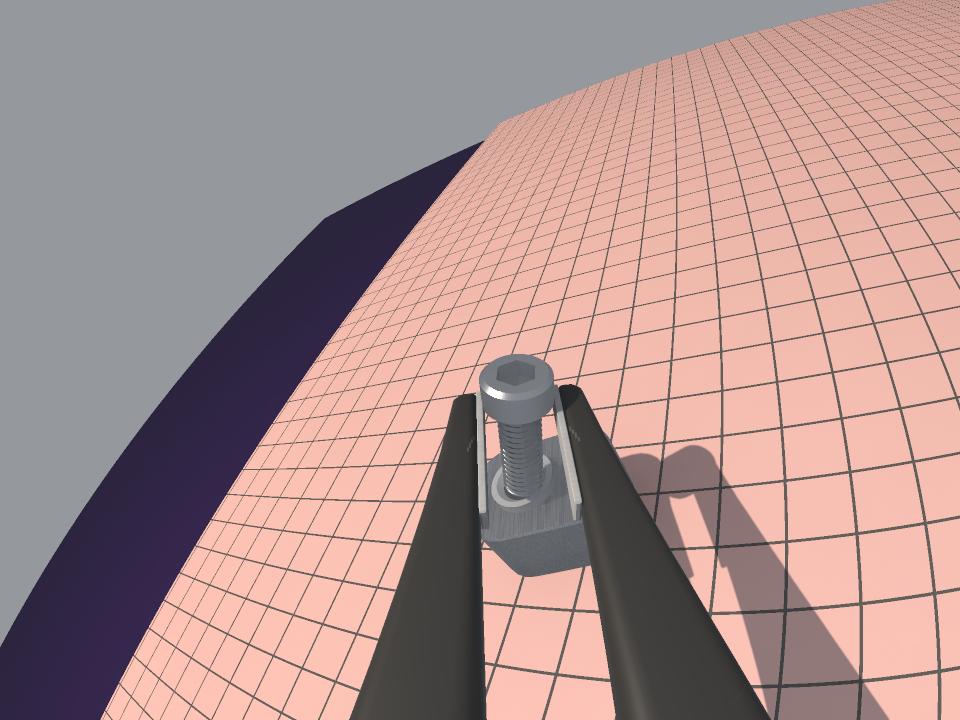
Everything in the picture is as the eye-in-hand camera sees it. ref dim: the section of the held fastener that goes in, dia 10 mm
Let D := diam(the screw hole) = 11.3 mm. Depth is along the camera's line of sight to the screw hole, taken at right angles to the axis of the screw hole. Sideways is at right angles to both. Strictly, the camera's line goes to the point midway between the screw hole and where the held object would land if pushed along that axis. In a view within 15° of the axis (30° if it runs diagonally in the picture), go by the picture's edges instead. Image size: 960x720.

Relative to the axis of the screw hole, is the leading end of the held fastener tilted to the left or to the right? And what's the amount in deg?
21.5 degrees left
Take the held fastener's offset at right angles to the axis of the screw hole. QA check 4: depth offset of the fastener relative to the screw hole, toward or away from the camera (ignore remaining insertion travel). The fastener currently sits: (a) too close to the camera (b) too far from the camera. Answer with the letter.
a
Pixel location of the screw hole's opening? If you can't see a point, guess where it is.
[521, 478]
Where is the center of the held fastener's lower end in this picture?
[523, 482]
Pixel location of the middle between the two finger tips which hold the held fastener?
[517, 396]
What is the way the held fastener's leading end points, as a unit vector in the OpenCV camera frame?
[0.10, 0.81, 0.57]
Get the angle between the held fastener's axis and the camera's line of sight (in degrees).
41.3
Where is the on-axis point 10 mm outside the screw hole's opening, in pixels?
[503, 455]
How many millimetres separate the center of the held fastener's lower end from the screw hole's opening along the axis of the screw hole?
3 mm
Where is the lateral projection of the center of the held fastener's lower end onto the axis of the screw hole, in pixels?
[515, 472]
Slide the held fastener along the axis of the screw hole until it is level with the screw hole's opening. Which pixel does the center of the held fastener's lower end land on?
[528, 489]
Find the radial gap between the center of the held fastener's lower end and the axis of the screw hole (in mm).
5
